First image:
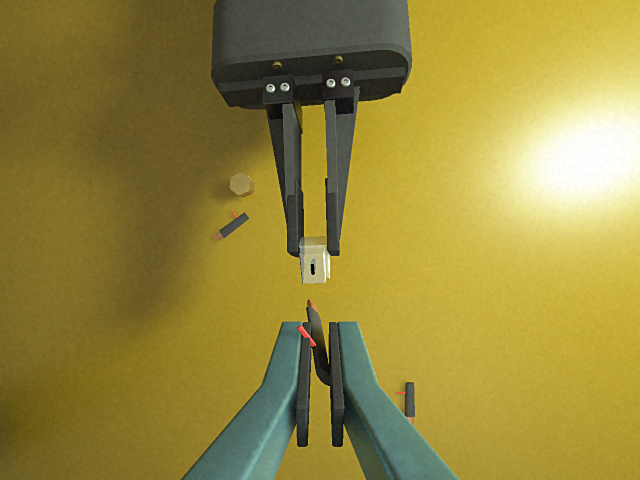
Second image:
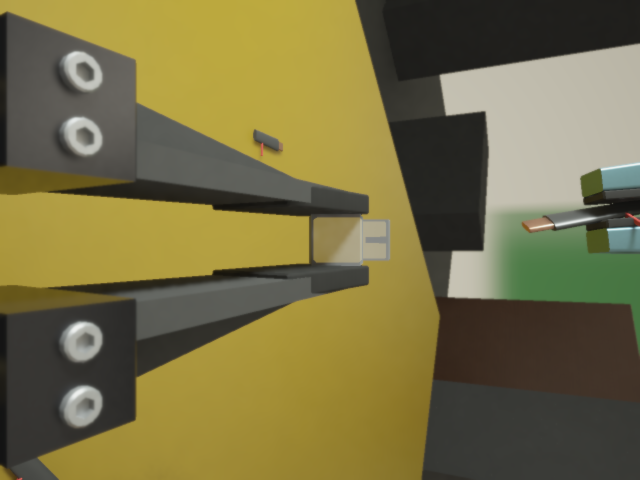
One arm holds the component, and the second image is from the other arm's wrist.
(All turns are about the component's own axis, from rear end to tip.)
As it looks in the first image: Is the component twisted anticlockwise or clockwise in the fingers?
Anticlockwise

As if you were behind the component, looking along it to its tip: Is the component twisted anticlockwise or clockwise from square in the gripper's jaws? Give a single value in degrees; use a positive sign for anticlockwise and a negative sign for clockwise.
+31

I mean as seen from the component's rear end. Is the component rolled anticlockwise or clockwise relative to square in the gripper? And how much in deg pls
Anticlockwise, 31°

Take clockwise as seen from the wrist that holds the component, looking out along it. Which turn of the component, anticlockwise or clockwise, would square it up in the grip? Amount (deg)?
Clockwise, 31°
